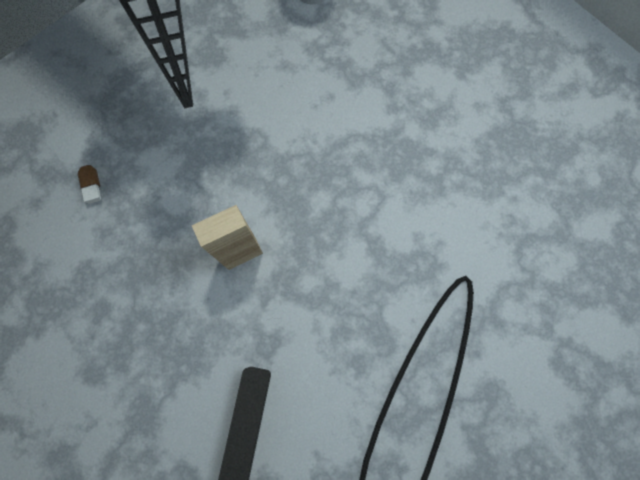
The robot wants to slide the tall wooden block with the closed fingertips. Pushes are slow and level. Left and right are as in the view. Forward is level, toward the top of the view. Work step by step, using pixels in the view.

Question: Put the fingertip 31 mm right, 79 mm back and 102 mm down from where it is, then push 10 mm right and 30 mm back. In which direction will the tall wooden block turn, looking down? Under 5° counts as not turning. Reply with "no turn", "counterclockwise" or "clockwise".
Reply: Center of mass: (232, 241)
Path: (240, 224) to (249, 251)
Looking along the push, its line passes 8 mm left of the center of mass.
Pushing on the left turns it clockwise.
Answer: clockwise
